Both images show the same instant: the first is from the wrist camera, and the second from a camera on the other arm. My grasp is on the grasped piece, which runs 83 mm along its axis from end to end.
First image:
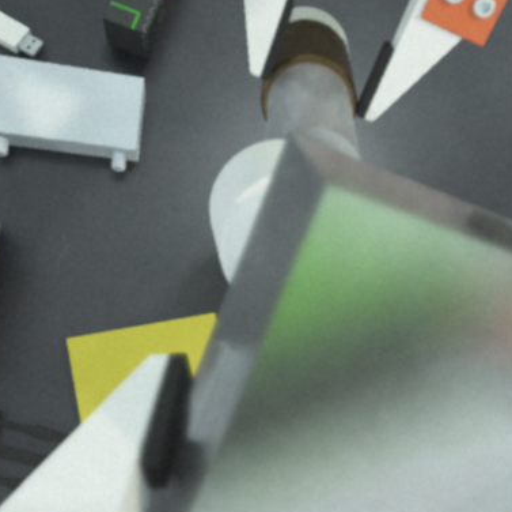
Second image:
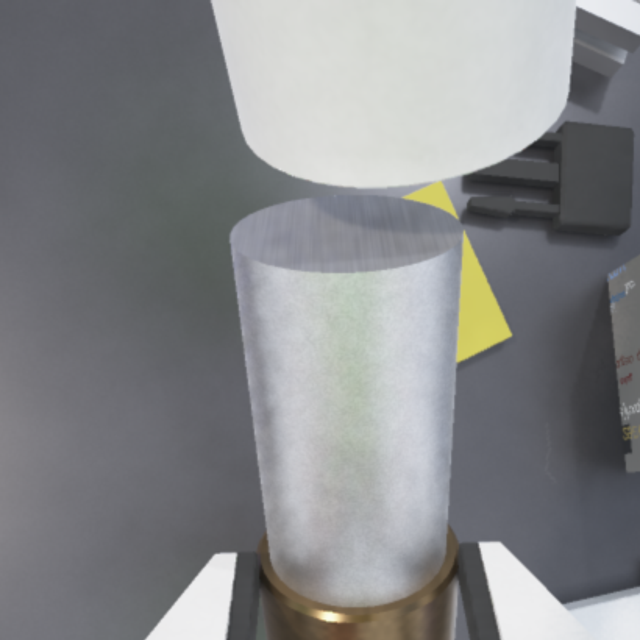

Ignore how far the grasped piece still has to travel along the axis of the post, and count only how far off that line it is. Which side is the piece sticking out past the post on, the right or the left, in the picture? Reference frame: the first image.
left
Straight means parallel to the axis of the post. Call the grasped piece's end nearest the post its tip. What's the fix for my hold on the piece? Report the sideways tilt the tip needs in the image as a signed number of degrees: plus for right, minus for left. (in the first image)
10°
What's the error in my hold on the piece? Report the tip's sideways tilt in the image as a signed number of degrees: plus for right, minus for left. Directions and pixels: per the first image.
-10°
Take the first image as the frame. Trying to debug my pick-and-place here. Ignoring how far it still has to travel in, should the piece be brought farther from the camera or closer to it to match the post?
Closer
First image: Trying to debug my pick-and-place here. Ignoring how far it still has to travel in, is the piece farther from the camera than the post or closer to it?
Farther
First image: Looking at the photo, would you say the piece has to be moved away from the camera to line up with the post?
No
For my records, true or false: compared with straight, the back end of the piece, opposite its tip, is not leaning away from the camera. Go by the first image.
True
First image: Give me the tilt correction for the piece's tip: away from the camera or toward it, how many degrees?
Toward the camera, 11°
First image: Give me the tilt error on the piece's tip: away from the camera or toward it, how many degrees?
Away from the camera, 11°
